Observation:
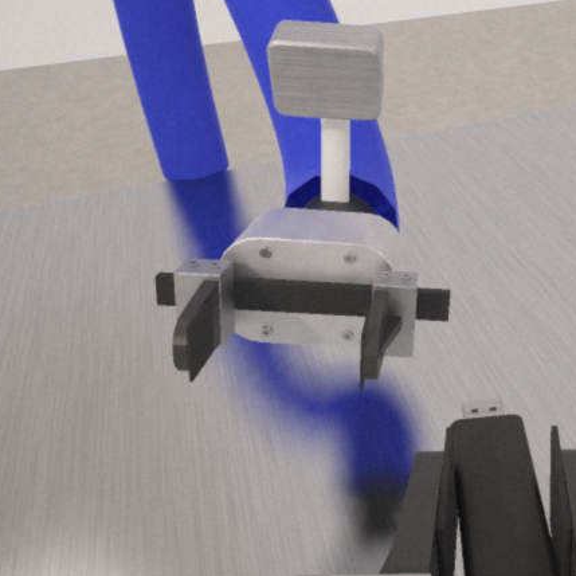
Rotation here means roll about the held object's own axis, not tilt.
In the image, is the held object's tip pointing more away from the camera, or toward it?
away
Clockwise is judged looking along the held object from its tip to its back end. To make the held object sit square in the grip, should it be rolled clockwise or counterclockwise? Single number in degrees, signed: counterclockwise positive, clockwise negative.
0
